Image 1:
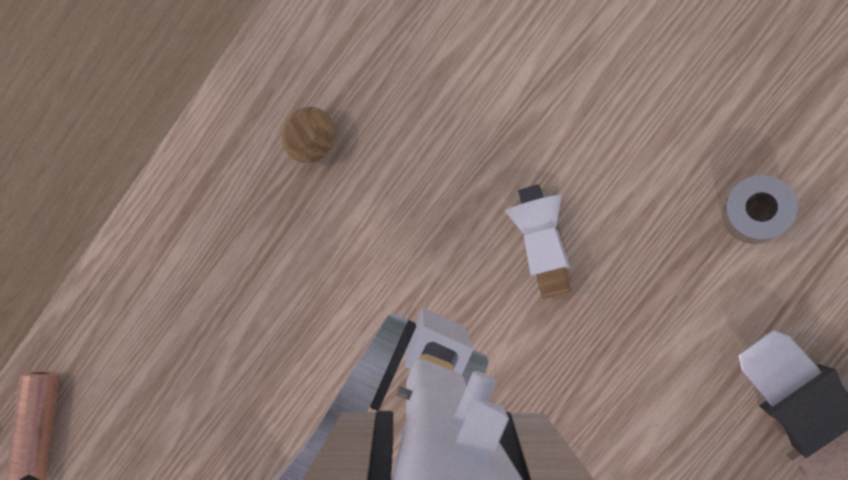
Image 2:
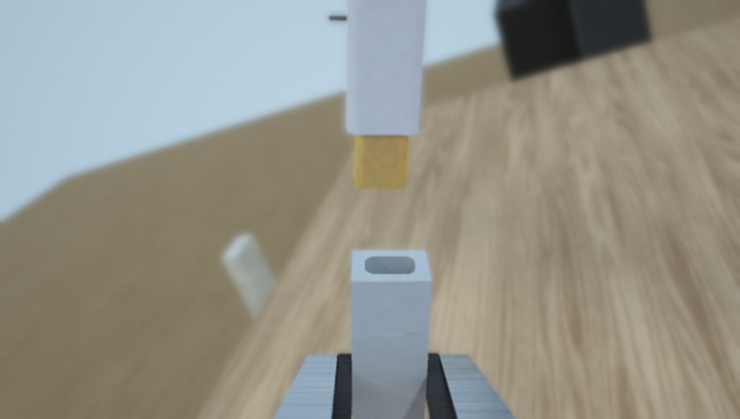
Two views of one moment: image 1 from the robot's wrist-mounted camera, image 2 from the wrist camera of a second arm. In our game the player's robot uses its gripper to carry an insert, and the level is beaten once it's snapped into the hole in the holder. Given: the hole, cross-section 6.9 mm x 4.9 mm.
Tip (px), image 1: [433, 370]
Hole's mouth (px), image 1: [439, 357]
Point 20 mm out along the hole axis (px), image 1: [443, 385]
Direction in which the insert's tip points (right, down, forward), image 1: [-0.03, -0.08, 1.00]
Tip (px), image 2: [379, 182]
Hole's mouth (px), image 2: [390, 265]
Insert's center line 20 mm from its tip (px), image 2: [385, 19]
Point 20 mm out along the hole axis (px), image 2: [392, 122]
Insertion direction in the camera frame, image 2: [0.00, 0.91, 0.42]
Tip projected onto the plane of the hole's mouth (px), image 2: [378, 265]
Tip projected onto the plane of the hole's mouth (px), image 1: [432, 354]

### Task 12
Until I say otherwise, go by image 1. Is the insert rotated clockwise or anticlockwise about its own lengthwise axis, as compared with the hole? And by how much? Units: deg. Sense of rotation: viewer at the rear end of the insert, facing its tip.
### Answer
Anticlockwise, 2°

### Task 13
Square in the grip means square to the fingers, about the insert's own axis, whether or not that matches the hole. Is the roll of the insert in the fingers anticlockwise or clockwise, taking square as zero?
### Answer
Clockwise

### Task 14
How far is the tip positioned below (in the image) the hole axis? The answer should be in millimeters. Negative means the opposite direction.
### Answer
-0.6

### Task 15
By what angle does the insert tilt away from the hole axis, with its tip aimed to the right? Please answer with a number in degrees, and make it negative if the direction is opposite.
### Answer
-1

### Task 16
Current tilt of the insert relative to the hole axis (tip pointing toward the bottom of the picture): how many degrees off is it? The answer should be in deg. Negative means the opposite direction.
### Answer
-1
